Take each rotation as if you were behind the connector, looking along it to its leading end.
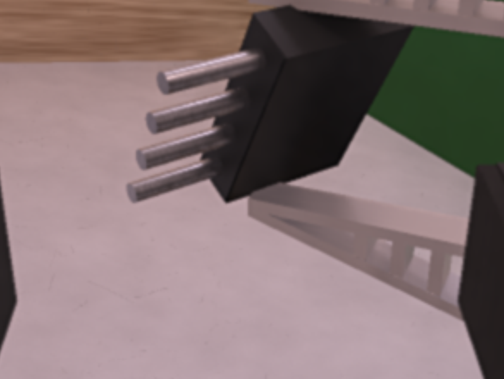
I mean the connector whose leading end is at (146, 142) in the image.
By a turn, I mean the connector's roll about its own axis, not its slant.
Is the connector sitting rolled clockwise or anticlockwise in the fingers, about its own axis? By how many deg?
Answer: 27 deg anticlockwise
